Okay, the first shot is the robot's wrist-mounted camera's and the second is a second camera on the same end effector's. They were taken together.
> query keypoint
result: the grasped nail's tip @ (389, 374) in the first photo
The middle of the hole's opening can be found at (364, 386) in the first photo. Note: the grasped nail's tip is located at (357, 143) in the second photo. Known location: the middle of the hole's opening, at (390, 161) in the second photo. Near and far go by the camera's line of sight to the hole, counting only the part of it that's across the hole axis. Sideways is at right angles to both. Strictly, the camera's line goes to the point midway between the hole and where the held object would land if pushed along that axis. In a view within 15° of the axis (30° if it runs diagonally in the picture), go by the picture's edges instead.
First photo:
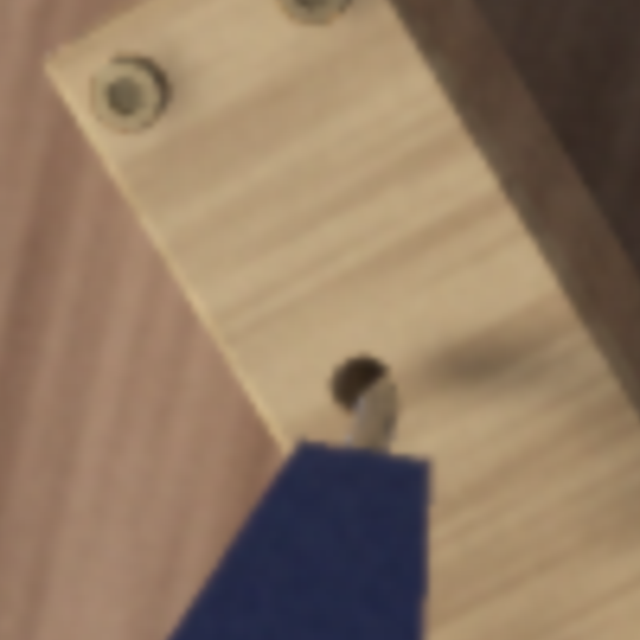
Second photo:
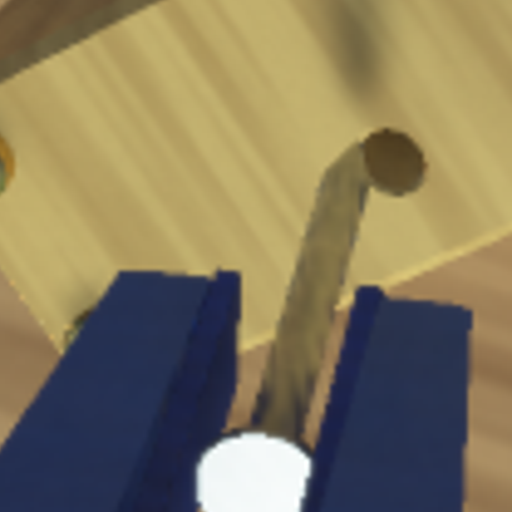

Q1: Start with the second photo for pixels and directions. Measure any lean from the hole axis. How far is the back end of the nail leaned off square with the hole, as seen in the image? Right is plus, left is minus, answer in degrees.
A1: 10°
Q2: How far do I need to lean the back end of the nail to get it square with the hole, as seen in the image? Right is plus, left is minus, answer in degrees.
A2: -10°
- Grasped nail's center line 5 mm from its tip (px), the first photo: (378, 408)
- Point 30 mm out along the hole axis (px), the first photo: (294, 541)
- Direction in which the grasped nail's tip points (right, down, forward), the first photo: [0.07, -0.35, 0.94]
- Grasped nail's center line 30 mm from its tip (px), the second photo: (280, 414)
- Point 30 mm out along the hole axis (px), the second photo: (221, 419)
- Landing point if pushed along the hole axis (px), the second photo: (365, 131)
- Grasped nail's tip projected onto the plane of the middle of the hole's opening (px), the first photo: (392, 367)
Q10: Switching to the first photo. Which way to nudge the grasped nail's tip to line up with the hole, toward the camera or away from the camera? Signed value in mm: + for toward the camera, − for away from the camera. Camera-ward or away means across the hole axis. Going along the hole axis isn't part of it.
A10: -2.5
